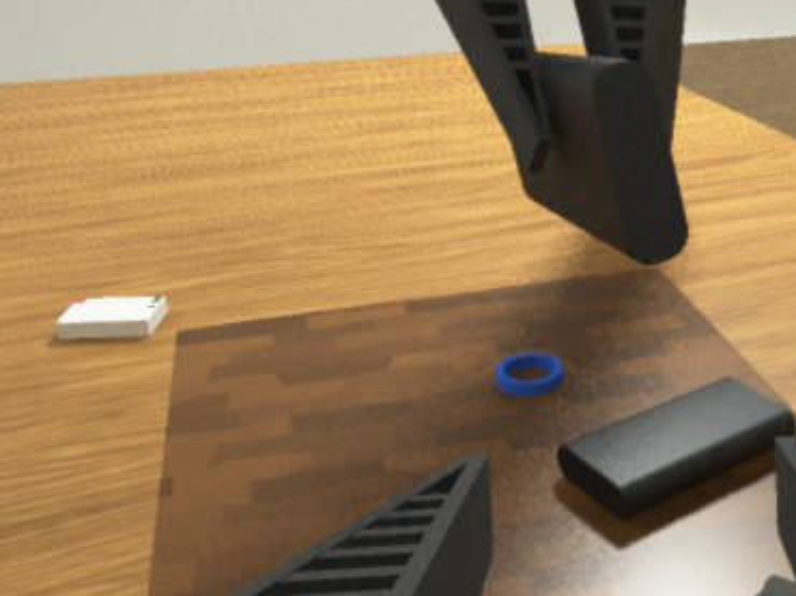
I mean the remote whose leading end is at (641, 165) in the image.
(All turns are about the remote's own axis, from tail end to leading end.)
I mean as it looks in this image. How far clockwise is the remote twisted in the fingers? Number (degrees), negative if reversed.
-15
